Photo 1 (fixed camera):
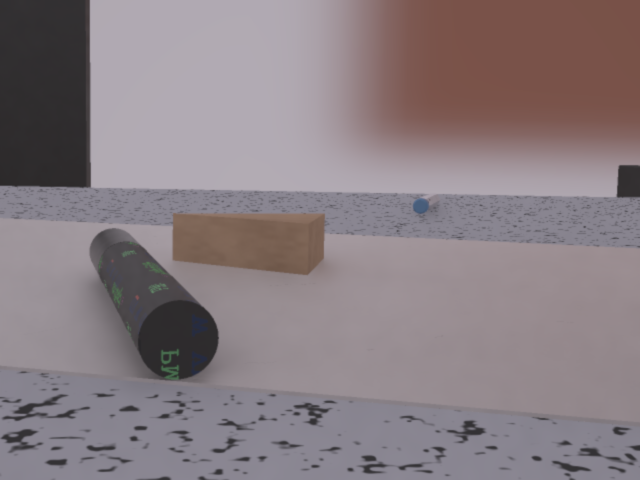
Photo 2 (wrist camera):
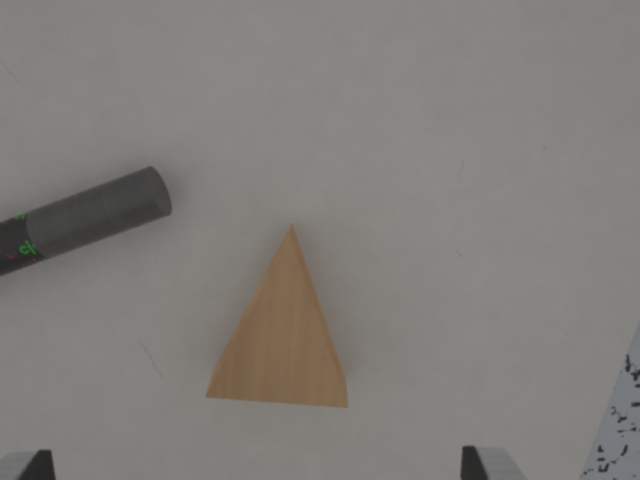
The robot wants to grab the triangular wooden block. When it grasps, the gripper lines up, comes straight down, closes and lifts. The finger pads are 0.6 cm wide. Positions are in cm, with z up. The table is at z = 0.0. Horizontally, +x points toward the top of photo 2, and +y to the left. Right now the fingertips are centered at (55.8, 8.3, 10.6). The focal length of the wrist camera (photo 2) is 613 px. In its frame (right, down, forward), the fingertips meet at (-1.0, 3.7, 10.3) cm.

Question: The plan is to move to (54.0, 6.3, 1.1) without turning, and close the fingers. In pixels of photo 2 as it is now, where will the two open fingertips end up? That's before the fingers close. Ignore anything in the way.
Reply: (241, 322) and (450, 320)

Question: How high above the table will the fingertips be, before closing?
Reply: 1.1 cm

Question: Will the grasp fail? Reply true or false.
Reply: true

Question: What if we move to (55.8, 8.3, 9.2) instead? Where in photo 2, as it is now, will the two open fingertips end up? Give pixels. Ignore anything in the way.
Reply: (84, 420) and (444, 417)

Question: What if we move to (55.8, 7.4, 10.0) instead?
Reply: (117, 441) and (500, 438)

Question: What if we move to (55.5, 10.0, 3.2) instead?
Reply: (99, 308) and (338, 306)

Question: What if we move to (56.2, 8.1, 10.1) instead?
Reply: (70, 424) and (462, 420)

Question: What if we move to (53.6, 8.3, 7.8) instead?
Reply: (118, 469) and (425, 466)

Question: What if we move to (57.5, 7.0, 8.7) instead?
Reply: (150, 323) and (509, 320)
